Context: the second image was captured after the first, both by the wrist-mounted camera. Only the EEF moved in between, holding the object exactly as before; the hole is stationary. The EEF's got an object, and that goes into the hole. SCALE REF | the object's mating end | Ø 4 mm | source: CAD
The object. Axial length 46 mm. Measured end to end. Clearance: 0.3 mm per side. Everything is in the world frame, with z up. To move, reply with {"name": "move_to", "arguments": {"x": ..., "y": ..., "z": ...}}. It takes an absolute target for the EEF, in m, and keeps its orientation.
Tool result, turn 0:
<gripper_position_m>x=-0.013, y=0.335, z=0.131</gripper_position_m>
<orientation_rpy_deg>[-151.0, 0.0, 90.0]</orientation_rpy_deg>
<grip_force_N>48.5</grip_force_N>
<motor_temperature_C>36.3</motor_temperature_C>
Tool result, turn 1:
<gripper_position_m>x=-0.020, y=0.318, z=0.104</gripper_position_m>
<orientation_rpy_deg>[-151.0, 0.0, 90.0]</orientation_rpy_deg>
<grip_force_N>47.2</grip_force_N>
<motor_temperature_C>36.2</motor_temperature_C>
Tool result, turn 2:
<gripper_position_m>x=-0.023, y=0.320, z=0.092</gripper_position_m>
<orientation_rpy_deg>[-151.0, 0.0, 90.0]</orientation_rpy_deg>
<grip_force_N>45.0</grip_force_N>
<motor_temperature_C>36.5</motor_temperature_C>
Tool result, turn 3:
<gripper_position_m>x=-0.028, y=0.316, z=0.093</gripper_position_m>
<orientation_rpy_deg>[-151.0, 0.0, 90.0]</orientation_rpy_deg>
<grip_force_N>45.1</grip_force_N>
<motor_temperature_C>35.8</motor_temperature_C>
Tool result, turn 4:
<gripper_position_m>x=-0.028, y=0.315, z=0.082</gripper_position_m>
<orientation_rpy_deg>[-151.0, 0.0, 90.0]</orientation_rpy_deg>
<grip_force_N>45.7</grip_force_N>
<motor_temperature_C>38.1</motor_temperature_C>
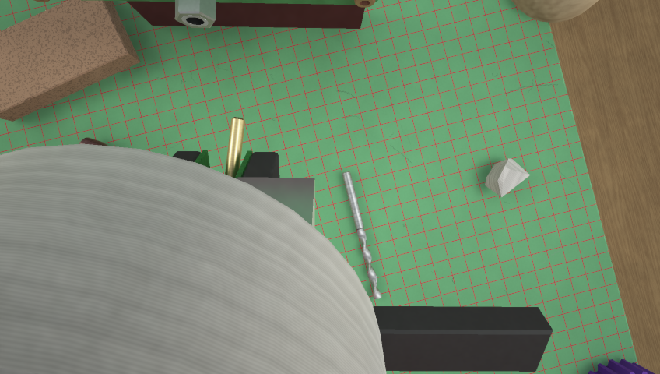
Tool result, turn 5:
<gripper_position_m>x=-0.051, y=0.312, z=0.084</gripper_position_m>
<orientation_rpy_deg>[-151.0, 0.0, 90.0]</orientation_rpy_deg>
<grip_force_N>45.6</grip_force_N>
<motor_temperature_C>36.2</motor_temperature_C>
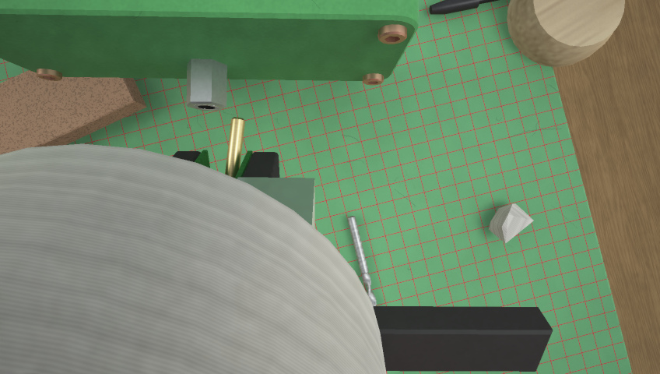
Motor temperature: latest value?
36.2 C
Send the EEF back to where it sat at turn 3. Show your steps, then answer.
Now at x=-0.051, y=0.312, z=0.084
Move by x=0.023, y=0.004, z=0.009
x: -0.051 + 0.023 = -0.028
y: 0.312 + 0.004 = 0.316
z: 0.084 + 0.009 = 0.093
So: {"name": "move_to", "arguments": {"x": -0.028, "y": 0.316, "z": 0.093}}
